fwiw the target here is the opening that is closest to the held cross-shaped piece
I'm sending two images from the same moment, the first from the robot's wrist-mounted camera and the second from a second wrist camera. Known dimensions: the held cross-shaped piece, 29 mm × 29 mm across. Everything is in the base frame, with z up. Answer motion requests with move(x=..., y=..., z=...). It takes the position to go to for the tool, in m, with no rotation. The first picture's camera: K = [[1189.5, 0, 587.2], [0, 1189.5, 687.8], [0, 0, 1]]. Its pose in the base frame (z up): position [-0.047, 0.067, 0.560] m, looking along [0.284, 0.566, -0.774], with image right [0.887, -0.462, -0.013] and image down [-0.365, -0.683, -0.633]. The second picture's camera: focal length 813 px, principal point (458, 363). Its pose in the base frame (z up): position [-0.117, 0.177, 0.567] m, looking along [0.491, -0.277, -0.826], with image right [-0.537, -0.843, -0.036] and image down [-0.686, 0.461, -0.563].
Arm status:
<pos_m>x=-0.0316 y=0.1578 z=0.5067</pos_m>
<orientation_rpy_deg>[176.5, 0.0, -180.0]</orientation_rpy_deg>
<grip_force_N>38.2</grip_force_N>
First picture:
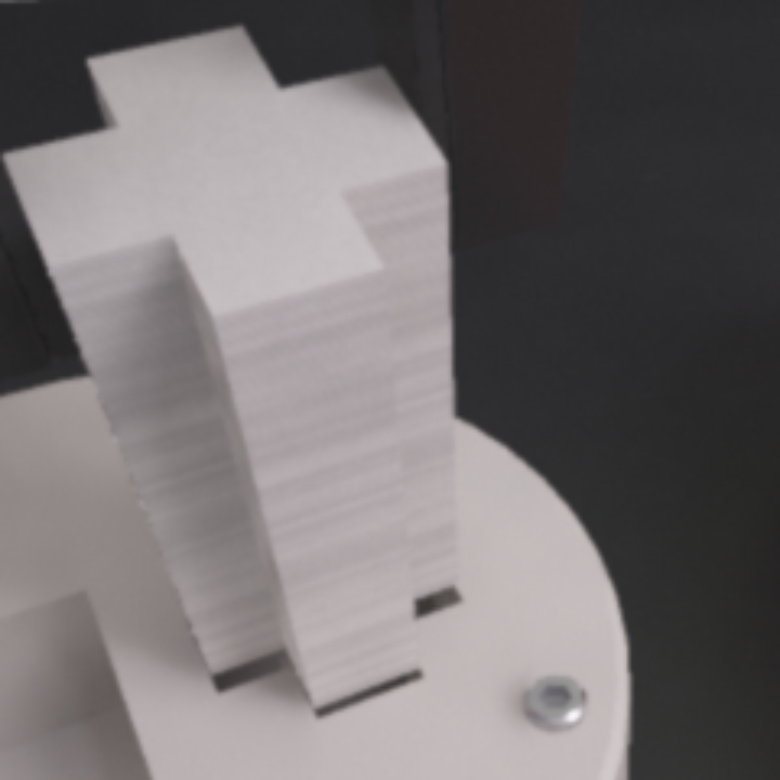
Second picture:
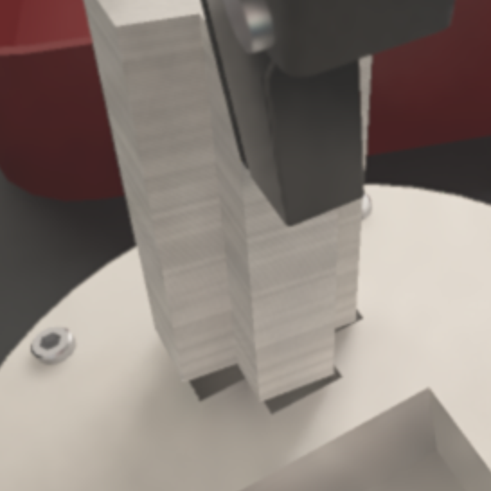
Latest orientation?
[176.5, 0.0, -180.0]

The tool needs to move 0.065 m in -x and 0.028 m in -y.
move(x=-0.0966, y=0.1298, z=0.5067)

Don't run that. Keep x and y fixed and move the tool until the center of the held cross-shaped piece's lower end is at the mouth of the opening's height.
move(x=-0.0316, y=0.1578, z=0.5036)
